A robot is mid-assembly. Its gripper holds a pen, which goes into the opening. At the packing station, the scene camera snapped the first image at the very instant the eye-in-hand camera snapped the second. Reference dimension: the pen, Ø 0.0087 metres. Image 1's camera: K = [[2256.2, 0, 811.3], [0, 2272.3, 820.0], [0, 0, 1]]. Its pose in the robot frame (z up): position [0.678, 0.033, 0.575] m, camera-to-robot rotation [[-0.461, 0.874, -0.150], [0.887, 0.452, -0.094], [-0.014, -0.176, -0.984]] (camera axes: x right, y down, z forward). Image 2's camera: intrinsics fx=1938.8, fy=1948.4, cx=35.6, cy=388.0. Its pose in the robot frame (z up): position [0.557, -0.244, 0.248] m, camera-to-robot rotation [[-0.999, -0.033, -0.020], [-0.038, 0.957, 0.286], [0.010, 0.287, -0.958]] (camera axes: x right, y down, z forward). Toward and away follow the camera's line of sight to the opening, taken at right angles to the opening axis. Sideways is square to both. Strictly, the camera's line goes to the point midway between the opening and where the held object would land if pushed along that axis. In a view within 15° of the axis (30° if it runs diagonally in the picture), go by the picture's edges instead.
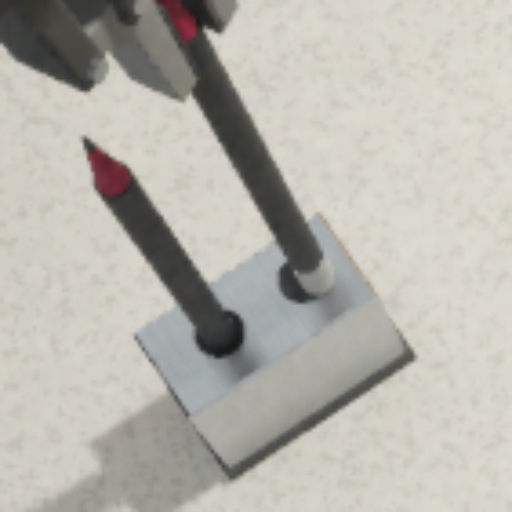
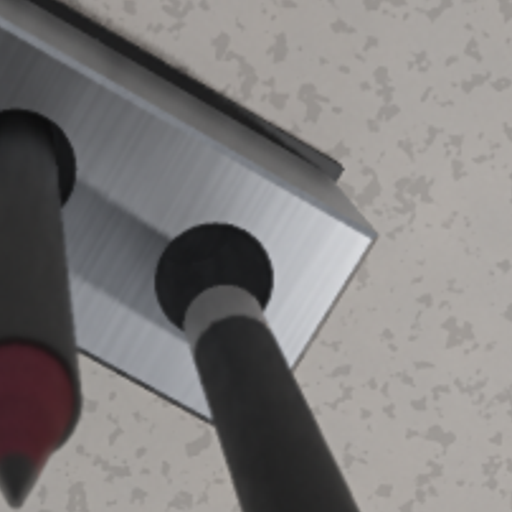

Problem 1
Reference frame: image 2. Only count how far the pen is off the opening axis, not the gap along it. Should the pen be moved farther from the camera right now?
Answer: No
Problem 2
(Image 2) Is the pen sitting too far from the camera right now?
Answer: Yes
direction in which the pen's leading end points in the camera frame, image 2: [-0.01, -0.29, 0.96]
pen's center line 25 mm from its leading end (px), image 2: [249, 388]
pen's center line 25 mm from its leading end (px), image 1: [294, 236]
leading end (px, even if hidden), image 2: [223, 322]
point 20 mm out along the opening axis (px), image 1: [283, 244]
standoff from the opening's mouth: 0.001 m
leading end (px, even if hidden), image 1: [318, 279]
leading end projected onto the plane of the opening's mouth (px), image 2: [221, 318]
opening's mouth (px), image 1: [302, 278]
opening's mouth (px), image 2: [214, 281]
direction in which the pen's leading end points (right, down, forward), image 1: [0.01, 0.18, 0.98]
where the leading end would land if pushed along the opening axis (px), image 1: [319, 282]
